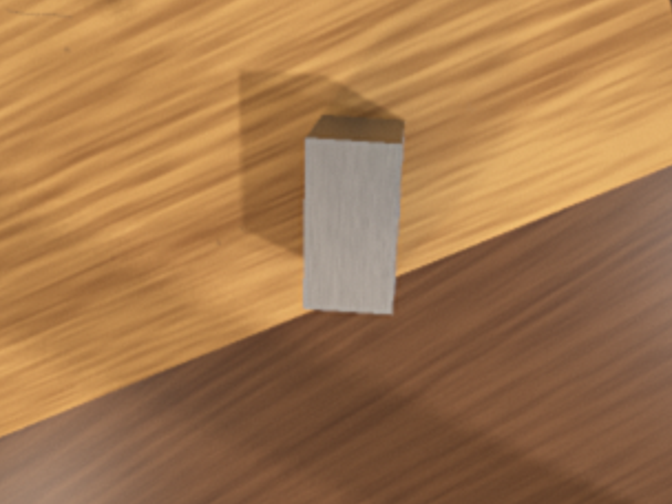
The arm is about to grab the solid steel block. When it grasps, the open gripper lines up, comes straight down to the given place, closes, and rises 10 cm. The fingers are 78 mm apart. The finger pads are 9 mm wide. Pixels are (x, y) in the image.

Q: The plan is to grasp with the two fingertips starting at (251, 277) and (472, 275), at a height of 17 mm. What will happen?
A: It's held firmly, and lifts cleanly.
